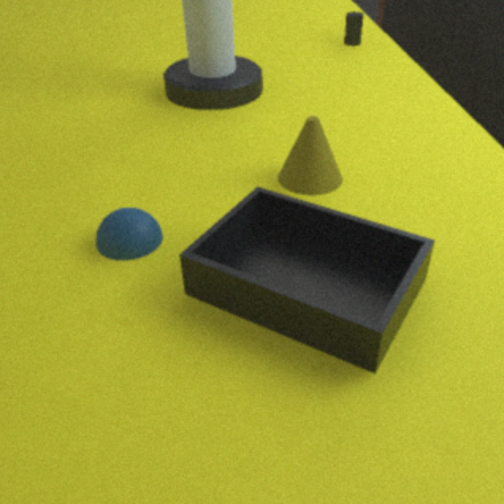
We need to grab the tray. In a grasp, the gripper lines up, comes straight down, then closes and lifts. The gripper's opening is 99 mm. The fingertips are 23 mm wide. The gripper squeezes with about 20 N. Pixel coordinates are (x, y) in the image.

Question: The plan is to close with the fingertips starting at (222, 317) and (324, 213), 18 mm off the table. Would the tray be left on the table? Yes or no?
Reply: No
